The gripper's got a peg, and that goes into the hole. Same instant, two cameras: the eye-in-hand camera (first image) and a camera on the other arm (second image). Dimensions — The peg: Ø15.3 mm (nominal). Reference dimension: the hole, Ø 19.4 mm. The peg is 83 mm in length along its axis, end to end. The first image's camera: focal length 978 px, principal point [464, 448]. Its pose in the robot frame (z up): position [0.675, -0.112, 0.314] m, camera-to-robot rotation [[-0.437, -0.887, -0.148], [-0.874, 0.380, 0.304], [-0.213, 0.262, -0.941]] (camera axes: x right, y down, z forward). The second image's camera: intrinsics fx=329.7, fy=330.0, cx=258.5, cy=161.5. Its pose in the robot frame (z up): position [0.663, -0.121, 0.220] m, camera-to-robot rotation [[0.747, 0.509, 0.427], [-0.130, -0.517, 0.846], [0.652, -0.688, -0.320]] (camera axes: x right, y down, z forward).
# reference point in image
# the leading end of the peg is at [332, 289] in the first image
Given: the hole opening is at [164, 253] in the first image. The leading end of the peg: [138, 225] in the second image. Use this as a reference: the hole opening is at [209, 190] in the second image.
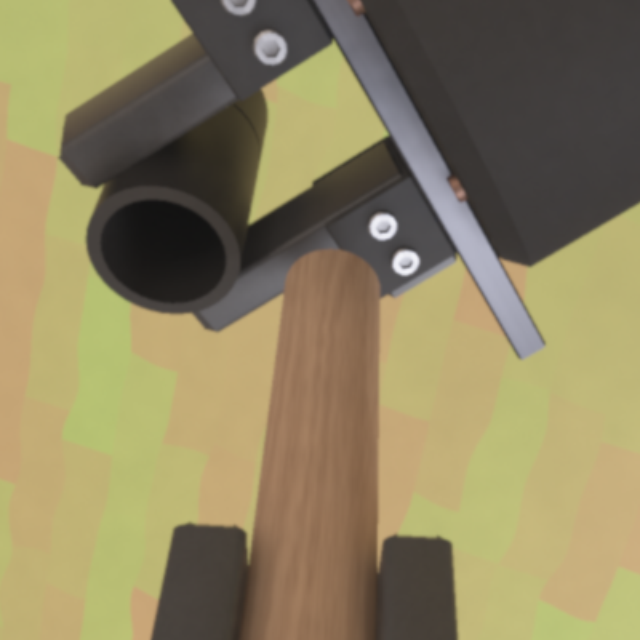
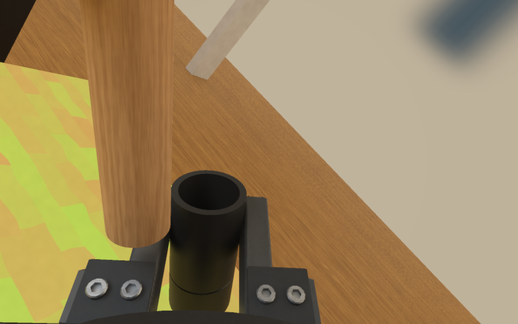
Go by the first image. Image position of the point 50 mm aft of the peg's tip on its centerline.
[316, 522]
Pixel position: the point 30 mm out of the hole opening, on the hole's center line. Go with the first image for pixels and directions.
[128, 375]
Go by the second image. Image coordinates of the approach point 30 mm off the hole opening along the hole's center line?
[217, 100]
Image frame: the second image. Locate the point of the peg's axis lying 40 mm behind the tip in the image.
[131, 65]
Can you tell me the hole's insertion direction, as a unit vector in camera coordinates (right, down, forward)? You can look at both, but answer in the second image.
[-0.15, 0.85, 0.50]
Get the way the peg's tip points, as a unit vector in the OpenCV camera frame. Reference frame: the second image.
[-0.15, 0.85, 0.50]
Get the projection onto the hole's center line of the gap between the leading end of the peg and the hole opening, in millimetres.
2.9 mm
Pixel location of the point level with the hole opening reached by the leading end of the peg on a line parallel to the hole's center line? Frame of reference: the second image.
[139, 234]
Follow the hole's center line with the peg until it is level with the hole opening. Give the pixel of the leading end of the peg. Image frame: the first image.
[333, 279]
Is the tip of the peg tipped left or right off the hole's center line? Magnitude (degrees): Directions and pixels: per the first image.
0°
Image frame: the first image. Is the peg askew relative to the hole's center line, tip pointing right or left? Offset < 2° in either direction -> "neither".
neither
